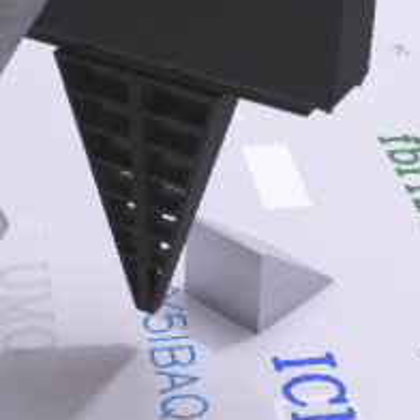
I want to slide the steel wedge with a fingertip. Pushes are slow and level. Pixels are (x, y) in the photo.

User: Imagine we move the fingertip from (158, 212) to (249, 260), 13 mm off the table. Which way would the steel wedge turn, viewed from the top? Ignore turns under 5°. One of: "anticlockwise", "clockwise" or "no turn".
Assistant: clockwise
